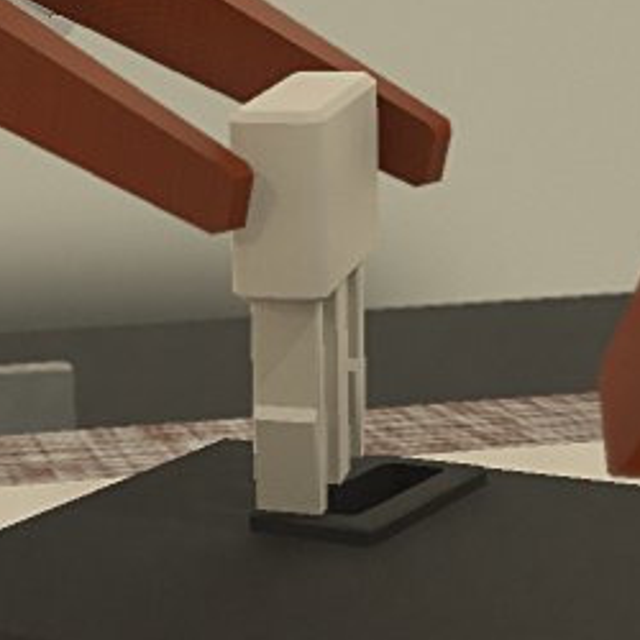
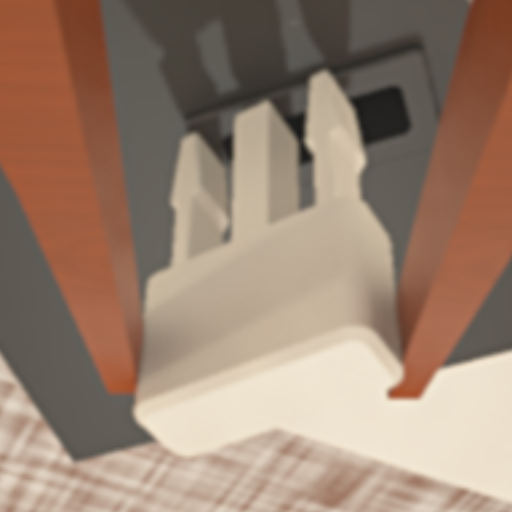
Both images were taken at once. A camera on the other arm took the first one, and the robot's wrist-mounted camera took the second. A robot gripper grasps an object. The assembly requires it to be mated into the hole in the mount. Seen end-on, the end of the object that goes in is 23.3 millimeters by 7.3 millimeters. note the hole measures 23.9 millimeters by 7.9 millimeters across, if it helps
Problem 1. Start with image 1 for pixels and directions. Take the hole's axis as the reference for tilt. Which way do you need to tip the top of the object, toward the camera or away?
away

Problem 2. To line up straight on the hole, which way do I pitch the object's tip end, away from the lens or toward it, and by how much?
Toward the lens, 6.0°

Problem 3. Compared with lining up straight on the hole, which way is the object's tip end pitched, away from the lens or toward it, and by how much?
Away from the lens, 6.0°

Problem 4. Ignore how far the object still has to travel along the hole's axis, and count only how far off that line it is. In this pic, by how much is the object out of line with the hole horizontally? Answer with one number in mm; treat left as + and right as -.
+6.6 mm

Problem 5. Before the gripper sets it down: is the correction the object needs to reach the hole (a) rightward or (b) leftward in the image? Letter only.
a

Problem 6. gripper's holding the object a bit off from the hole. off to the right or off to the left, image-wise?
to the left

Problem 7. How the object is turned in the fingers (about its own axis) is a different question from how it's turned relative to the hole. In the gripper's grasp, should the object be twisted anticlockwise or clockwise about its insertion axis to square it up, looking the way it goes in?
Clockwise

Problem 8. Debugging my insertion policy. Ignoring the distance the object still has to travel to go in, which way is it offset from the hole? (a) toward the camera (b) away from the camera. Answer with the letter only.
a

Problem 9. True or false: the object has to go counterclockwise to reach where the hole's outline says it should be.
False.
